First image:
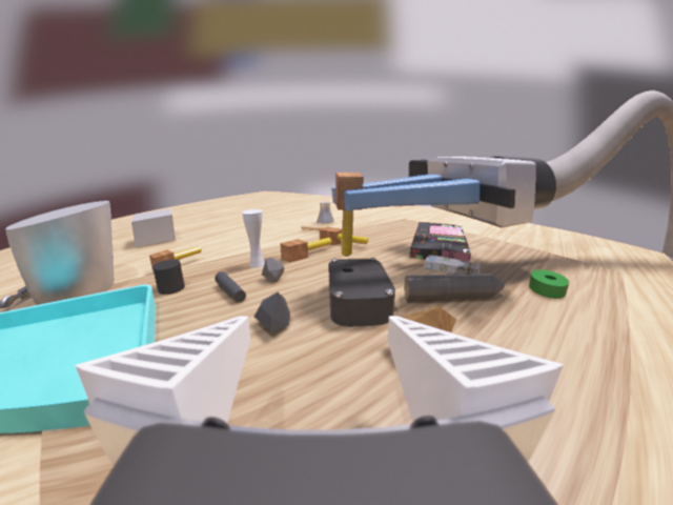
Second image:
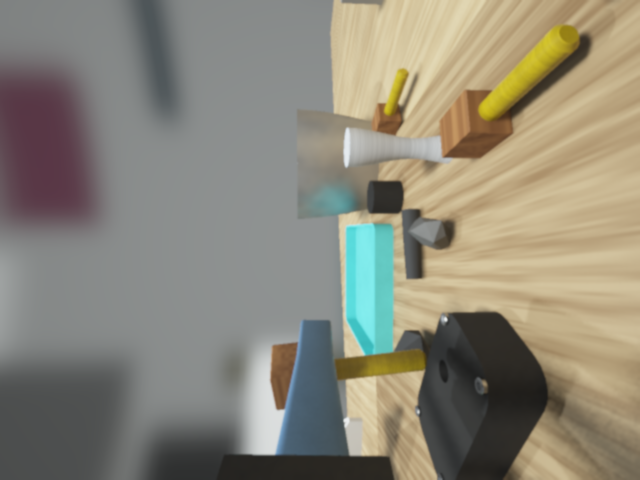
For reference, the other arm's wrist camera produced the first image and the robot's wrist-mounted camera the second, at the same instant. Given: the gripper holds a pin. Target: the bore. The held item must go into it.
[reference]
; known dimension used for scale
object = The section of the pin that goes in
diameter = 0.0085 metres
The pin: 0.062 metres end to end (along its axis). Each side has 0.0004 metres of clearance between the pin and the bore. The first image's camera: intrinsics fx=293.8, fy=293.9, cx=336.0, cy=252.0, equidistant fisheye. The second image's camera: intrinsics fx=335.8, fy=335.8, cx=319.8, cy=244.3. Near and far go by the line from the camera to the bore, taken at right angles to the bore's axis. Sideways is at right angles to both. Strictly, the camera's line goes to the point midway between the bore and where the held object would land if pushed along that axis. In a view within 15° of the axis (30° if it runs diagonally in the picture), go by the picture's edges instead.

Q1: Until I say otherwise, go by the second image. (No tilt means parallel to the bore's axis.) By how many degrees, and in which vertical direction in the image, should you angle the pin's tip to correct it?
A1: 5° down
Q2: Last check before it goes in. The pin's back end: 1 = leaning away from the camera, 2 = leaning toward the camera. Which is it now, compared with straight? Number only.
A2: 1
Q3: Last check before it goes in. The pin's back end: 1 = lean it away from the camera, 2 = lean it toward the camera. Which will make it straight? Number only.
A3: 2
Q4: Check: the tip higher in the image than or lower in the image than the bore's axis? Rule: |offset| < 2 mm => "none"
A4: higher
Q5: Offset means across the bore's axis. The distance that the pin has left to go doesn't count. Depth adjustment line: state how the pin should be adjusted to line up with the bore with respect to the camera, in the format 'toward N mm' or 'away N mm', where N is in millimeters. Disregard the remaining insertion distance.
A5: away 5.7 mm
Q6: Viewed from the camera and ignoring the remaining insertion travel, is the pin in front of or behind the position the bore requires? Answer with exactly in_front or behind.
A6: in_front
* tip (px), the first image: (346, 255)
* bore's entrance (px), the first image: (347, 270)
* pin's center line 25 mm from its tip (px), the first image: (347, 223)
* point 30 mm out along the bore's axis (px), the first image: (347, 231)
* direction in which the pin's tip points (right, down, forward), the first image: [-0.02, 0.92, 0.40]
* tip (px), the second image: (424, 359)
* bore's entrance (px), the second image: (443, 371)
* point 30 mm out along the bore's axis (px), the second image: (373, 373)
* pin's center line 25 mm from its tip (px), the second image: (363, 366)
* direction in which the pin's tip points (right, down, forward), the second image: [0.99, -0.10, 0.04]
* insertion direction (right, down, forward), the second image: [1.00, -0.01, 0.07]
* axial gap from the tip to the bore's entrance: 9.5 mm
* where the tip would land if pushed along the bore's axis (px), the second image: (447, 358)
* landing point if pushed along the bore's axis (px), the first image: (346, 266)
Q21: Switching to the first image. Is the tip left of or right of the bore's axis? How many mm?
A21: 0.8 mm left
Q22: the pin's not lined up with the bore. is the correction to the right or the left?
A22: to the right
